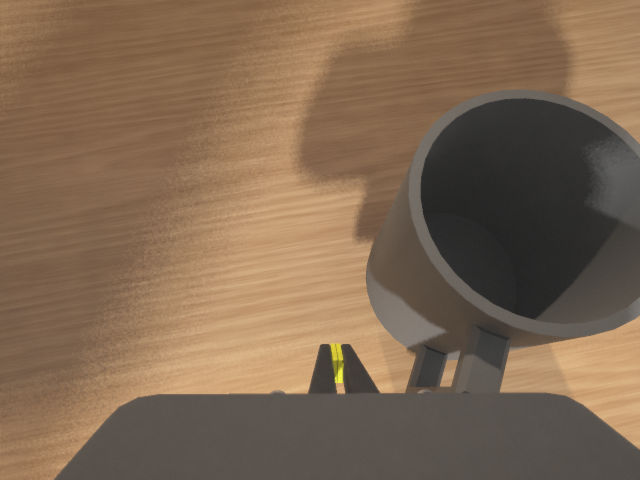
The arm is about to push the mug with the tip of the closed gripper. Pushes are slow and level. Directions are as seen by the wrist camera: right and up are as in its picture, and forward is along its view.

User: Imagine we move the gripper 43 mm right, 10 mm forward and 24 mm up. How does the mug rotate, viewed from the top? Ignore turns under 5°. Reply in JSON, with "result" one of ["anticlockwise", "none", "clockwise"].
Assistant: {"result": "none"}

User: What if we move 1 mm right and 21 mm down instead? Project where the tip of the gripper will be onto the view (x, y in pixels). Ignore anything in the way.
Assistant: [336, 410]

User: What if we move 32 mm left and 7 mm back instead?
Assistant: [245, 359]

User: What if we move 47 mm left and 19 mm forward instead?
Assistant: [221, 341]

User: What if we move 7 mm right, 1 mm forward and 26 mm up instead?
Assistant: [352, 284]
